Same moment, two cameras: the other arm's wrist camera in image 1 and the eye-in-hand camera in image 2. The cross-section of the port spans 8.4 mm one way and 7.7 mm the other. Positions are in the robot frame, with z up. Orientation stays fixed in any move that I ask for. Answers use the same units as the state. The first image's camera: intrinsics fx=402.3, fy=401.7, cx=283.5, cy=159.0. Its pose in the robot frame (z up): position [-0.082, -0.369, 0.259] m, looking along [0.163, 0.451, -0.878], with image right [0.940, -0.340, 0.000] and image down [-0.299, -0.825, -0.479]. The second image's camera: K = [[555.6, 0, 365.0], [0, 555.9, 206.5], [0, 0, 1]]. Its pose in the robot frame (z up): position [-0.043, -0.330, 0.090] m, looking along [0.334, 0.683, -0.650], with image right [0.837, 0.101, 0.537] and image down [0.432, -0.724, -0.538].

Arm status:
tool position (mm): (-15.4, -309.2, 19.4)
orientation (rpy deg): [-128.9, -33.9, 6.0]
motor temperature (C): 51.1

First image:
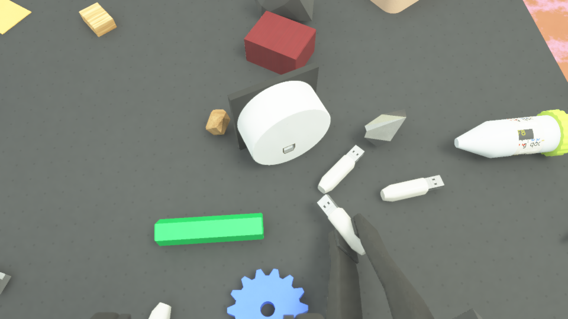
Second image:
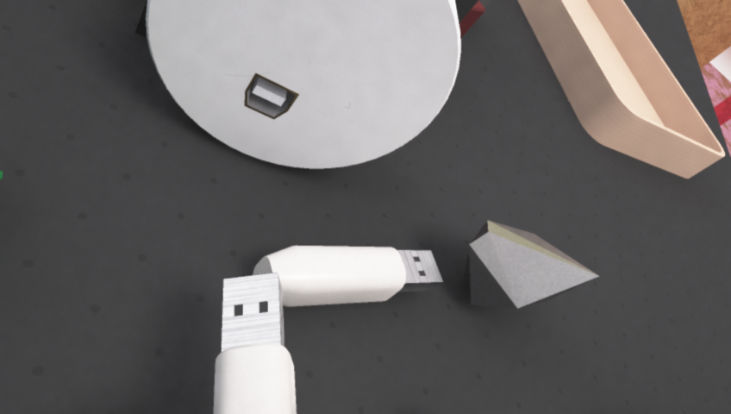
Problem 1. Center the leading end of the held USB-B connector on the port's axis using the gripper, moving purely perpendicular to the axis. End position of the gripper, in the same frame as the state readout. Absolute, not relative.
(-19.0, -309.6, 19.2)
